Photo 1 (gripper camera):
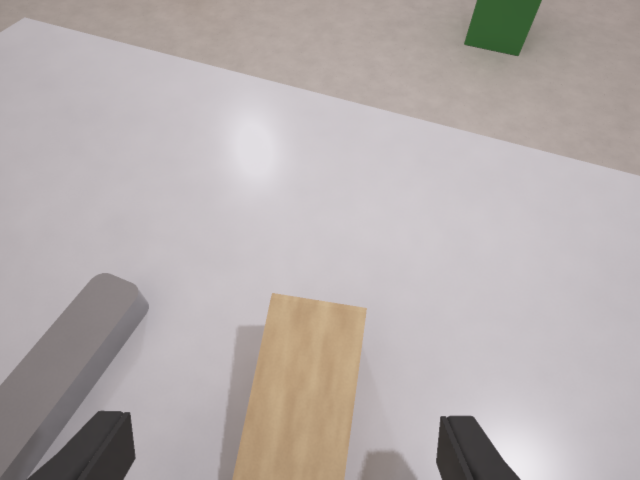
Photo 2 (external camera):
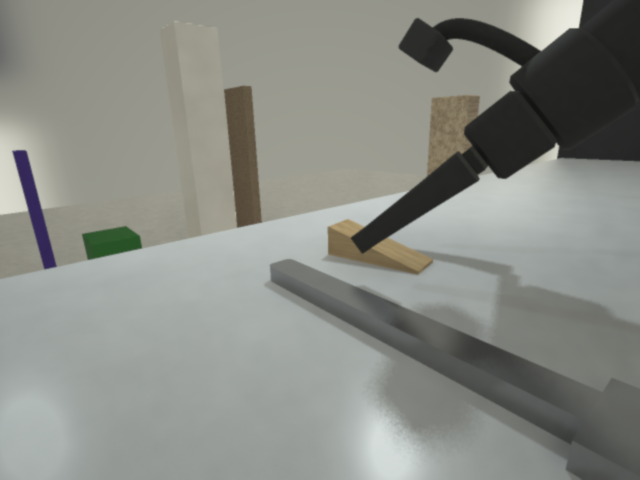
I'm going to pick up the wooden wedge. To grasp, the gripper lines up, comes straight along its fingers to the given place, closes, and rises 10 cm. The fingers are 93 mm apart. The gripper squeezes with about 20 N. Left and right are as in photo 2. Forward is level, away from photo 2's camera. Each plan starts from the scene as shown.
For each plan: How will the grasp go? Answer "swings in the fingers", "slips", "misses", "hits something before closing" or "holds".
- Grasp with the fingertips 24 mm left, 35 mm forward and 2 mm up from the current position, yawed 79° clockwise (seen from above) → slips
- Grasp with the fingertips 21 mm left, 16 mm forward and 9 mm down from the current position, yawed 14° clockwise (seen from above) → holds
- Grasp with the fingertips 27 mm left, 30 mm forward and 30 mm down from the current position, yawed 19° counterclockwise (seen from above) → hits something before closing
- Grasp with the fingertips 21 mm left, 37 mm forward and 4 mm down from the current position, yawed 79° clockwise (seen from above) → slips
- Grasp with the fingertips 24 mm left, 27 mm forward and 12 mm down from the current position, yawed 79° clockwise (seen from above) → hits something before closing
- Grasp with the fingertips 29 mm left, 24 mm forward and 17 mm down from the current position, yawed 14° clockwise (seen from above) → holds
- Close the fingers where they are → misses
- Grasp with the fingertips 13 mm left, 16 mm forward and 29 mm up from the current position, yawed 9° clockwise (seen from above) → misses
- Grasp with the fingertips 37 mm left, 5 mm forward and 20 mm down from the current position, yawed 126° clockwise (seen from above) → slips
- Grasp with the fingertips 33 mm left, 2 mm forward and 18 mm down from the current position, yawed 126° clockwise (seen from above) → slips
